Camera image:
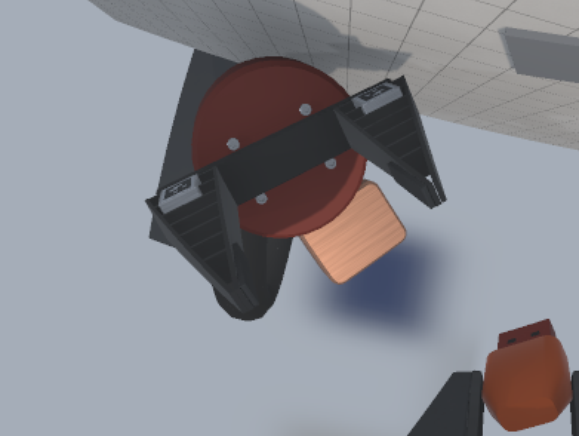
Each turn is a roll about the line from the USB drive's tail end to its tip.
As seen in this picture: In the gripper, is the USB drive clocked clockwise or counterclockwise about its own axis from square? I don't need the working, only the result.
Counterclockwise
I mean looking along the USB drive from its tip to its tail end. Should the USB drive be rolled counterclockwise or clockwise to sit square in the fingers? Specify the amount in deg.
21 deg counterclockwise
